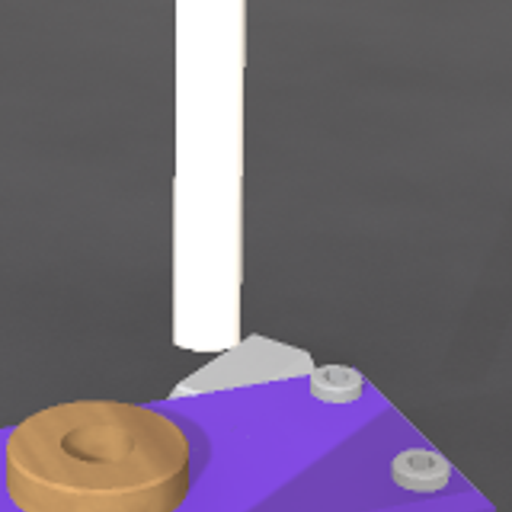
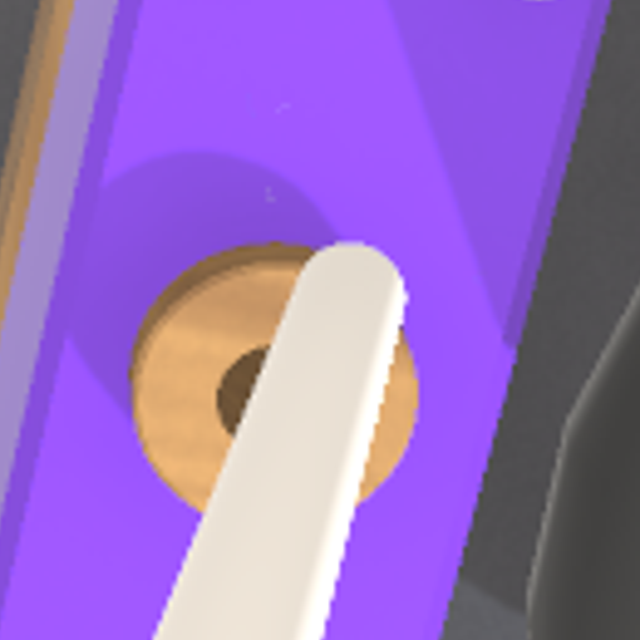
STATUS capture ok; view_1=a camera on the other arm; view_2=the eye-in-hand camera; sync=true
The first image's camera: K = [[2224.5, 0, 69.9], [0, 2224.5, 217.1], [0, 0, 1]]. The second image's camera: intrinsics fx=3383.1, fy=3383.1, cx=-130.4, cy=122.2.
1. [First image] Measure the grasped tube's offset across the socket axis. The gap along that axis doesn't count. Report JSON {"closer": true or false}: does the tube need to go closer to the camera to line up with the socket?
{"closer": true}
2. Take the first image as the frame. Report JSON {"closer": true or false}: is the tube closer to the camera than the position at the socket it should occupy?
{"closer": false}
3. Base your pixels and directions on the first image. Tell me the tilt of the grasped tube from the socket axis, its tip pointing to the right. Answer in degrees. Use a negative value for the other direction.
1
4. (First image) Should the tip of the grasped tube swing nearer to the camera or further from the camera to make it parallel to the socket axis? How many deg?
Further, 11°
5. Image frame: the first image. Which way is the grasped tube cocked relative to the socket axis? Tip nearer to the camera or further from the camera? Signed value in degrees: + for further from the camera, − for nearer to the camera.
-11
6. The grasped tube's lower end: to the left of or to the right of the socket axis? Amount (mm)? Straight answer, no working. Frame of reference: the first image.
Right, 10 mm
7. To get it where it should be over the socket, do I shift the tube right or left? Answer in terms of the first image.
left
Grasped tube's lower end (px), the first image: (206,341)
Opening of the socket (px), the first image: (98,443)
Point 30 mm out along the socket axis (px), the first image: (101,161)
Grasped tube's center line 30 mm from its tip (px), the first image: (210,34)
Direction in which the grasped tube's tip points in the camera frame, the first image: [0.00, 0.97, 0.23]
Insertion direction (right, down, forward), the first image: [0.00, 0.91, 0.41]
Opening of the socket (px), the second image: (275,400)
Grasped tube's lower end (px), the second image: (350,296)
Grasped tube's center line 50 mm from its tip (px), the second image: (270,542)
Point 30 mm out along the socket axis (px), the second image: (317,593)
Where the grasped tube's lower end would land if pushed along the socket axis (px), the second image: (334,244)
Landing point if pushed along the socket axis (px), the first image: (203,431)
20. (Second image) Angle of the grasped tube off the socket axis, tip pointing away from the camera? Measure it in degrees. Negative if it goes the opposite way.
8
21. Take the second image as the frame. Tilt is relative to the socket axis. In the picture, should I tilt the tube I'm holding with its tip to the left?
Yes
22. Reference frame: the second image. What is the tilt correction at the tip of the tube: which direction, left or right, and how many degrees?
Left, 8°
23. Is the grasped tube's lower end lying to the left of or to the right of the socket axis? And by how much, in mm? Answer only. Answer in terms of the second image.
Right, 6 mm
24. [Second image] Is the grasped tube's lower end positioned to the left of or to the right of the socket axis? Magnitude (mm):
Right, 6 mm
